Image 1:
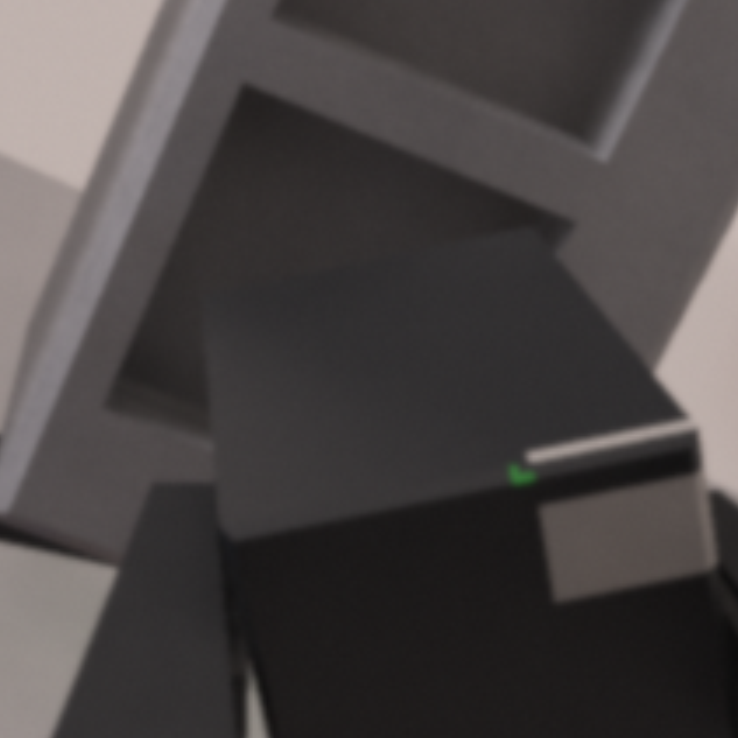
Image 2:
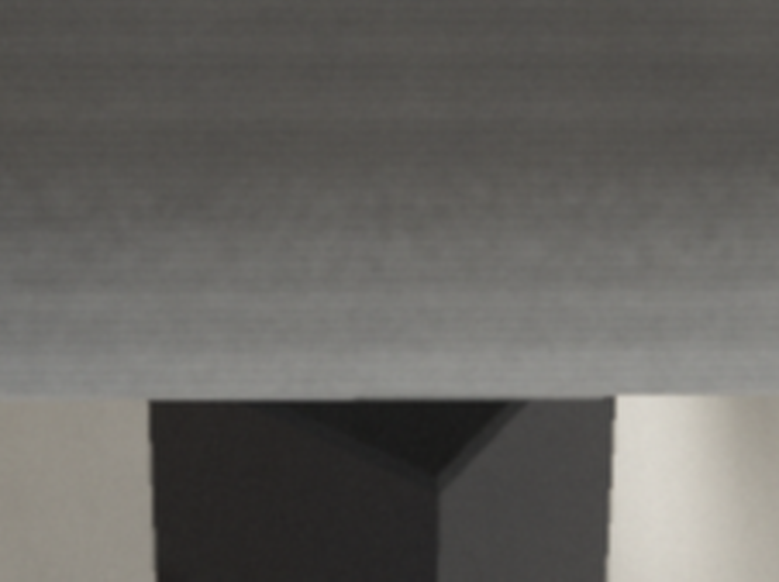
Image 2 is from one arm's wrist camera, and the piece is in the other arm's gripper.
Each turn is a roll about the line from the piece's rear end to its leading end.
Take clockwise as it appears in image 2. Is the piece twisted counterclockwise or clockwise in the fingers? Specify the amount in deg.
Clockwise, 13.3°

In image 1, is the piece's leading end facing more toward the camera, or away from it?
Away

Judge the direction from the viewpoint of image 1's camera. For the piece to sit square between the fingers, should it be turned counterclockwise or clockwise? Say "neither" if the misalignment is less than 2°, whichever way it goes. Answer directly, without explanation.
Clockwise
